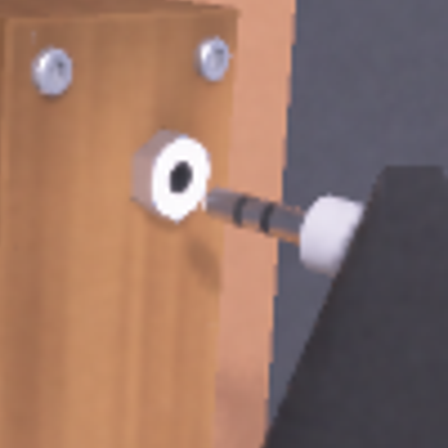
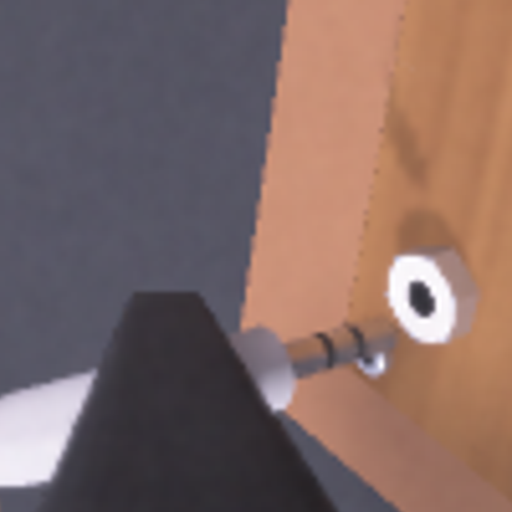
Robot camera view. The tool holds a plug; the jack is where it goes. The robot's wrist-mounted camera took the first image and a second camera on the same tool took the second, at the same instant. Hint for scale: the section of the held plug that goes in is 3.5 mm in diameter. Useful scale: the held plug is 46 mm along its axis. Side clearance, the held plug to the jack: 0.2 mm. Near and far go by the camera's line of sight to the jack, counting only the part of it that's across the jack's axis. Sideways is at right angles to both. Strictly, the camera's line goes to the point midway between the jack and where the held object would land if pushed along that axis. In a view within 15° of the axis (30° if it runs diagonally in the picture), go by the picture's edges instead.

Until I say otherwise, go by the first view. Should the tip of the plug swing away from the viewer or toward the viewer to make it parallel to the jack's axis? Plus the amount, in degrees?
Away, 6 degrees
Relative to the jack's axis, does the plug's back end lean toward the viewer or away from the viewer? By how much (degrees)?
Away, 6 degrees
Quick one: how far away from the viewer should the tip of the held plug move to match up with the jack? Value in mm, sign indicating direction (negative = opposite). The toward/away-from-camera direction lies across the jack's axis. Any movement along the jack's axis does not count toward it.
2.4
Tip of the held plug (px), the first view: (211, 201)
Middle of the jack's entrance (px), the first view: (180, 178)
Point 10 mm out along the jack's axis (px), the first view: (248, 195)
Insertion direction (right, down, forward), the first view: [-0.80, -0.12, 0.58]
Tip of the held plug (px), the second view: (389, 331)
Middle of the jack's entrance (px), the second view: (421, 299)
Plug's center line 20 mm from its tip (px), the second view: (212, 384)
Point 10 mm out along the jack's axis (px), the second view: (346, 332)
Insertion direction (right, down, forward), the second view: [0.80, -0.25, 0.54]
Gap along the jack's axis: 7.2 mm
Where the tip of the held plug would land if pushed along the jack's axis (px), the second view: (442, 307)
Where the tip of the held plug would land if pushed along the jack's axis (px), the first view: (163, 188)
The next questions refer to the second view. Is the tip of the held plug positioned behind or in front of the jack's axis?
In front
